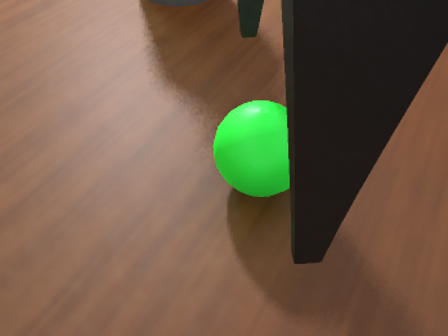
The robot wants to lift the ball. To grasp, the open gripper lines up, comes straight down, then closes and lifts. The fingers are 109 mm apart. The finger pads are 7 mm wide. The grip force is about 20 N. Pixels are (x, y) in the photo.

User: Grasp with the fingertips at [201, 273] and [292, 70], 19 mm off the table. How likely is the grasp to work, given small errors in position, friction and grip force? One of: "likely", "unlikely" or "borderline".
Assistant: likely
